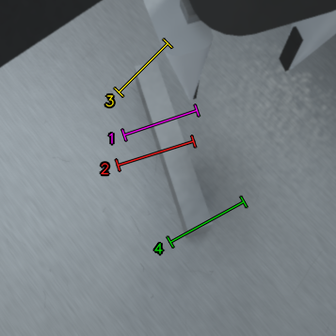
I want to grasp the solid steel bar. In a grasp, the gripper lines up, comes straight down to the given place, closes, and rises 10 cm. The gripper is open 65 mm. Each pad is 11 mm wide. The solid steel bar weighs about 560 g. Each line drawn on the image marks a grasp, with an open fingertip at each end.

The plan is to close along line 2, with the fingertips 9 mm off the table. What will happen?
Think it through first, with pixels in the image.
Open fingertips: (117, 165) and (193, 141)
Way in: clear.
The fingers overlap it by 17 mm from their tips.
Width at the pads: 19 mm
Once gripped, the pads press on it head-on.
Weight: about 560 g
Center of mass: (170, 146), 1 mm horizontally from the middle of where it's gripped
The pads can hold that.
Answer: It's held firmly, and lifts cleanly.
